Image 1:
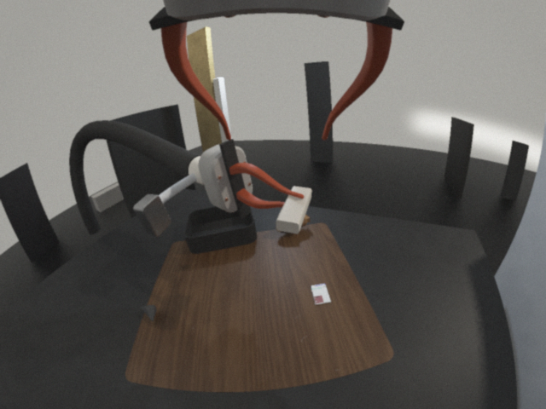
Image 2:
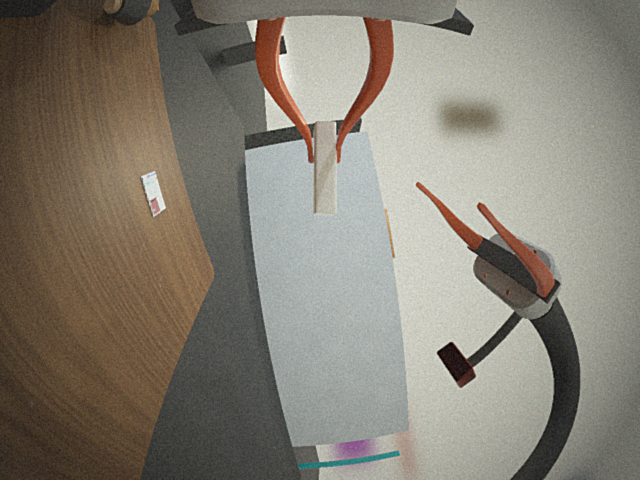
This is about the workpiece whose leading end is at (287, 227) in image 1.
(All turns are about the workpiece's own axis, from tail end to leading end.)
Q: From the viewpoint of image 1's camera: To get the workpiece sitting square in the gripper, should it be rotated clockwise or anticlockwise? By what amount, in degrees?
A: anticlockwise, 5°
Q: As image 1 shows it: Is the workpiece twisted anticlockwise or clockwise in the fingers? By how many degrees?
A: clockwise, 5°
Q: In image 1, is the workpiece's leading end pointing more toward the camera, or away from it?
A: toward
